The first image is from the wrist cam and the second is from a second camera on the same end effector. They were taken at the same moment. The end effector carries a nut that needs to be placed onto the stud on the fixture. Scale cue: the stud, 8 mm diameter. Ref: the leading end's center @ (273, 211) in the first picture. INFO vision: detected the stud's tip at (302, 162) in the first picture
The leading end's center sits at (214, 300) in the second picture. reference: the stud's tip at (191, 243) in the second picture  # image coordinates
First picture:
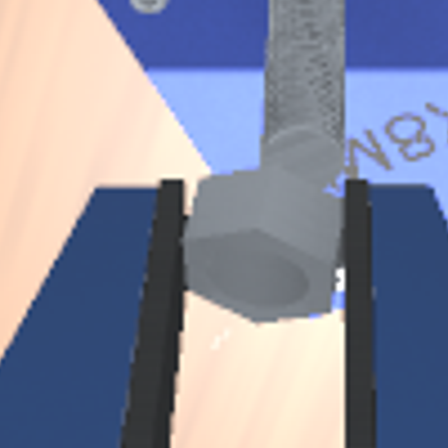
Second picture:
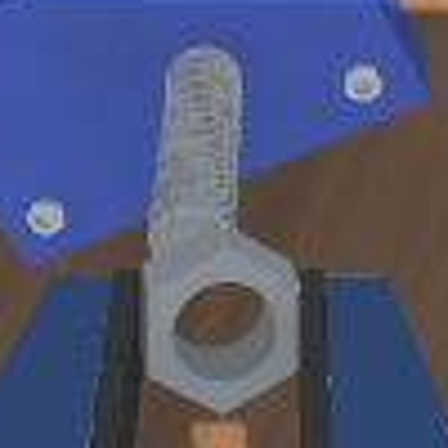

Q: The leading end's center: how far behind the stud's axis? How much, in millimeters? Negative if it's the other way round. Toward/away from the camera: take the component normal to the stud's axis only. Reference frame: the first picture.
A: -0.3
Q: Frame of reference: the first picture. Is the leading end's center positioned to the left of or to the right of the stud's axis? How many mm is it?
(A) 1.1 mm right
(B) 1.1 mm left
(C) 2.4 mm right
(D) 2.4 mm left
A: D
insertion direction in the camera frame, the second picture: [-0.02, -0.48, 0.87]
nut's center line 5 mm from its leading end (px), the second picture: (222, 323)
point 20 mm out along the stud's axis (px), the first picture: (298, 314)
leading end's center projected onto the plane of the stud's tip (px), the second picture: (218, 247)
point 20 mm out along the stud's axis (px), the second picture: (178, 395)
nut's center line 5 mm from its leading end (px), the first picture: (261, 260)
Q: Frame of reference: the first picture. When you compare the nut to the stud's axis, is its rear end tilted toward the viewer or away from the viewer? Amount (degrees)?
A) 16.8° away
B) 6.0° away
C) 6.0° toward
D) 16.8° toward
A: A
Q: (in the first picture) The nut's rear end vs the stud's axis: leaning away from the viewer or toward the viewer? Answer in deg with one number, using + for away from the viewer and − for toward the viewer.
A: 16.8
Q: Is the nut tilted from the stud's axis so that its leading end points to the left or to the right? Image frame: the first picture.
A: right
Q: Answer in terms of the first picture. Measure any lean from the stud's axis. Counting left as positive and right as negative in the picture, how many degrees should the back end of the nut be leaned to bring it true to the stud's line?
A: -9.0°
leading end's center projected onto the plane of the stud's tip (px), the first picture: (275, 158)
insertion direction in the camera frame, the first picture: [-0.02, -0.48, 0.88]
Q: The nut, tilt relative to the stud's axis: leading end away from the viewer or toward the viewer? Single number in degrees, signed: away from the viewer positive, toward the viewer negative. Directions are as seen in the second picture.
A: 17.1
